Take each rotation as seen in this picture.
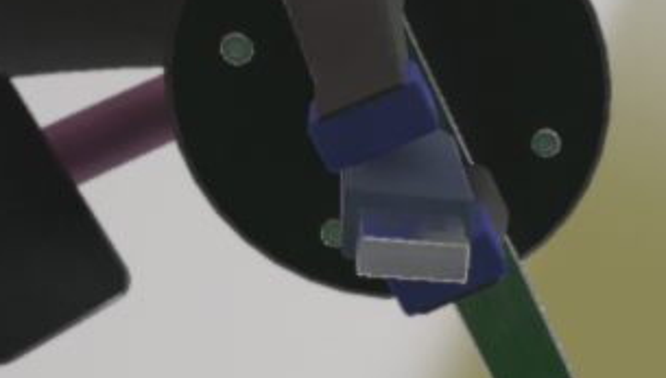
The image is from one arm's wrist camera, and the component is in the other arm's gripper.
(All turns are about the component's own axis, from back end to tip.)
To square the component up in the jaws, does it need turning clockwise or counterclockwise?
counterclockwise
